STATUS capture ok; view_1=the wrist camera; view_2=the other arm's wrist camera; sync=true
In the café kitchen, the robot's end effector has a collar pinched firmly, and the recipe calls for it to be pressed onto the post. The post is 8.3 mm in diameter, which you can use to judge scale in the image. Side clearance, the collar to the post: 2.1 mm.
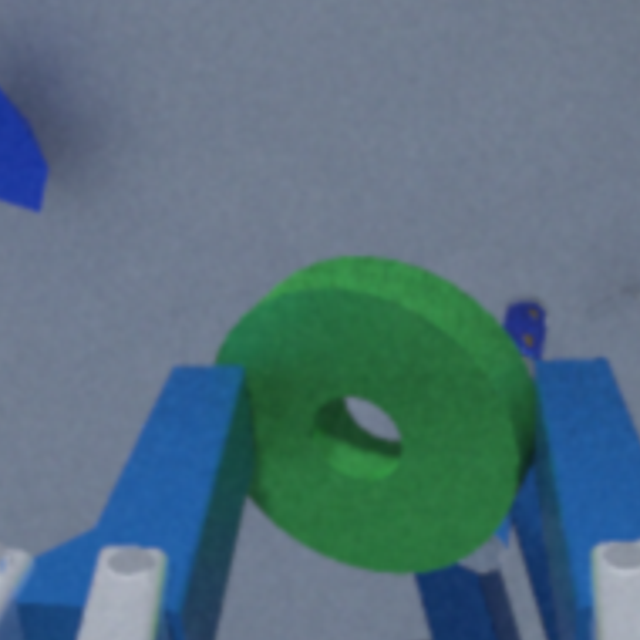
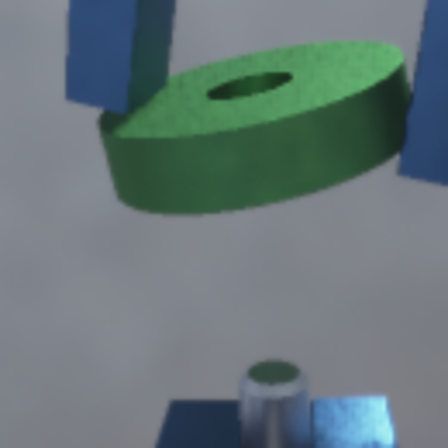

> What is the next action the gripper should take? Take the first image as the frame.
Swing the collar's back end 11° right and 3° to the near side, pivoting on its leading end. Shift the collar 19 mm right and 32 mm to the far side. Then push it straight on.

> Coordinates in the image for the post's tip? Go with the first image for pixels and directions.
(479, 555)

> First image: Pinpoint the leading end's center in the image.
(386, 400)

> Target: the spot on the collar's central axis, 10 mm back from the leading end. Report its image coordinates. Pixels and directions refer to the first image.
(358, 437)

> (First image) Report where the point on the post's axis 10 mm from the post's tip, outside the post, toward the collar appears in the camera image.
(471, 594)

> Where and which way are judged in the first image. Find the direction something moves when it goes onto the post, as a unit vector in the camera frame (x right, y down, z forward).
[0.15, -0.25, 0.96]

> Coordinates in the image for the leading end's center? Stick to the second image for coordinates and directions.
(265, 157)

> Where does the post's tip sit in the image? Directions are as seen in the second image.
(273, 372)

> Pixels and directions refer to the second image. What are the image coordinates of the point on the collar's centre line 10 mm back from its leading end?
(250, 88)

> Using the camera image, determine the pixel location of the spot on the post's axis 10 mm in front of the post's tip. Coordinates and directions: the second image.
(270, 295)

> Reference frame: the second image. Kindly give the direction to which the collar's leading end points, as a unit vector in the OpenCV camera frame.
[0.20, 0.95, 0.25]

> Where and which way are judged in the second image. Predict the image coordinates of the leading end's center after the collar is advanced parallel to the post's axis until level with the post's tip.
(268, 247)

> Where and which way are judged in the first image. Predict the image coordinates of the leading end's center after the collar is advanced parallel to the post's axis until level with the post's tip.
(404, 354)
